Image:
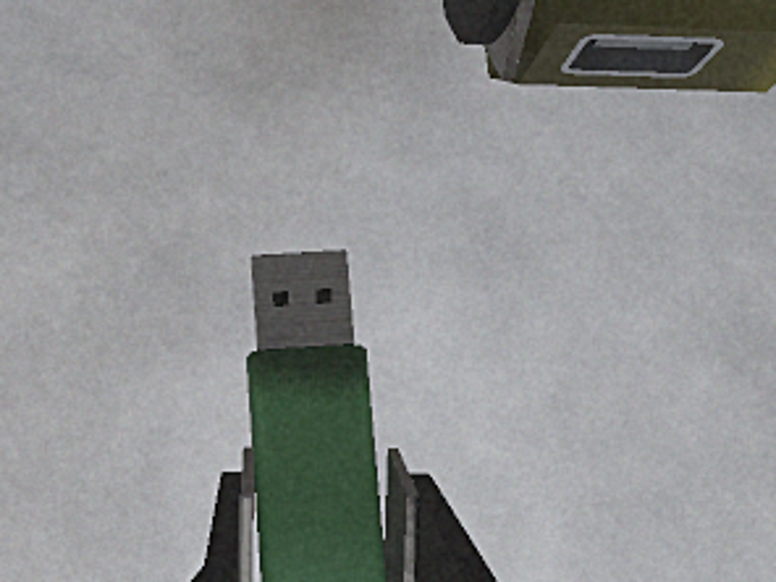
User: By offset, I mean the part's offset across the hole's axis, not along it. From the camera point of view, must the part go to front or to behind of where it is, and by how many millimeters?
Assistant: To front, 23.0 mm
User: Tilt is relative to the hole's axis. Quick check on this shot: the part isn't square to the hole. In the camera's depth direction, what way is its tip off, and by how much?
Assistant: Toward the camera, 10.8°
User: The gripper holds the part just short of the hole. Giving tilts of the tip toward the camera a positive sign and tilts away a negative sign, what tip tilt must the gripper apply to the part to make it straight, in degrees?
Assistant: -10.8°
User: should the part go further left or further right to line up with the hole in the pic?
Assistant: further right
